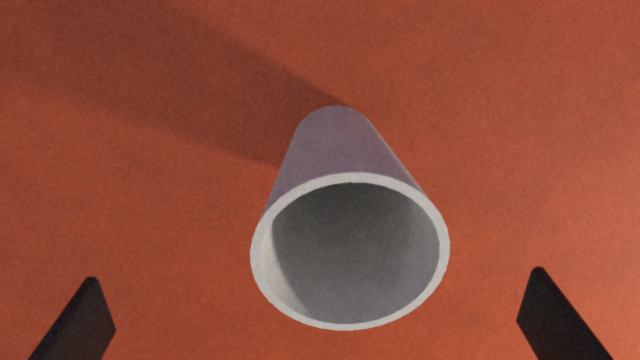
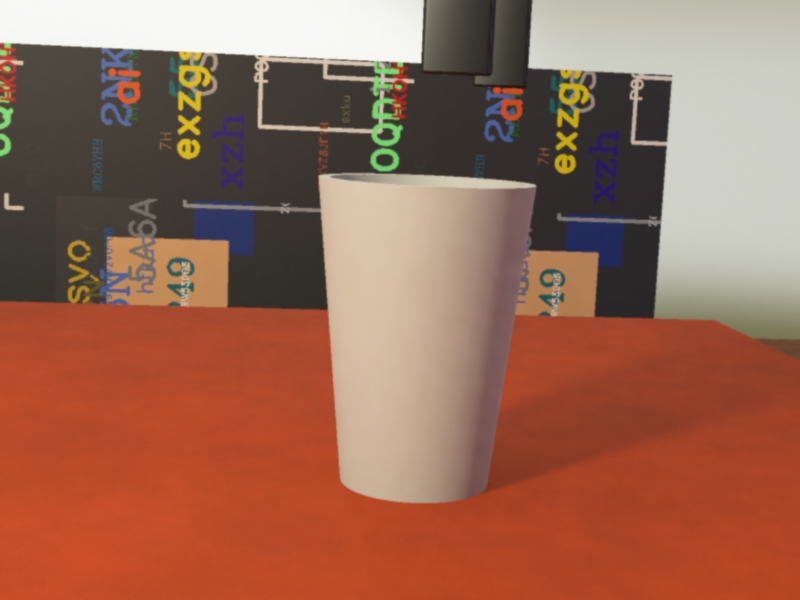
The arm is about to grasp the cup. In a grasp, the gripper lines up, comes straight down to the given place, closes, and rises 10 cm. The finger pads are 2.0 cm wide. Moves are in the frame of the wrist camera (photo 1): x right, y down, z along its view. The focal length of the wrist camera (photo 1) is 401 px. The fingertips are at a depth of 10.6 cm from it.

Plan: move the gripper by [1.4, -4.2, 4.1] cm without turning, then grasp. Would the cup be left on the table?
Yes
